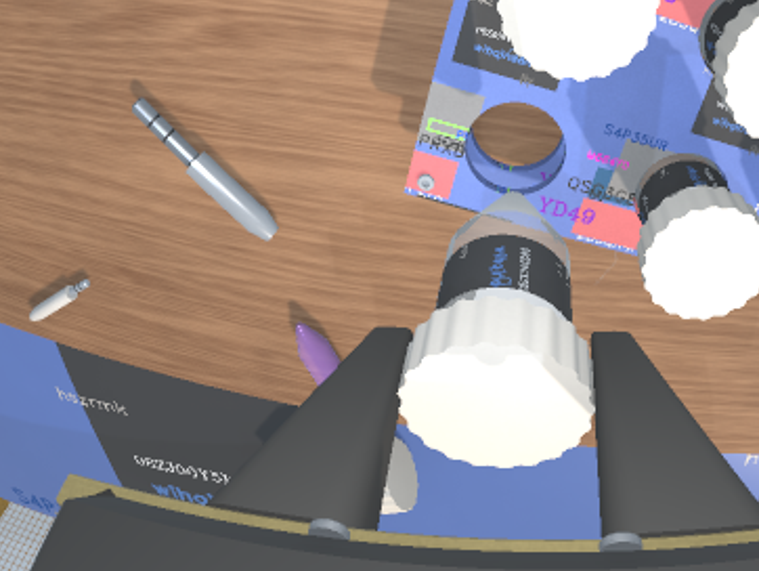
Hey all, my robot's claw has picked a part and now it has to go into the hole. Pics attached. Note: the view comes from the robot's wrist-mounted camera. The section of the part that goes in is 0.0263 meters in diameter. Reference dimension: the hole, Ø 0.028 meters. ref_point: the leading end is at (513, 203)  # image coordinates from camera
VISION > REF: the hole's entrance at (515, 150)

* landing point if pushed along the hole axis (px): (517, 160)
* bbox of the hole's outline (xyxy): [465, 102, 565, 195]
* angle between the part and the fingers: 0°
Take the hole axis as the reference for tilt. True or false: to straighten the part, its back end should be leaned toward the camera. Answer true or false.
true
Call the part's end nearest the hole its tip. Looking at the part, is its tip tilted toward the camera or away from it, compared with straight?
toward
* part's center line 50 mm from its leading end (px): (500, 348)
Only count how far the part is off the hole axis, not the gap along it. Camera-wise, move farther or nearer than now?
Nearer
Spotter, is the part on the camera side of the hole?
No
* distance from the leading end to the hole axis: 3 mm
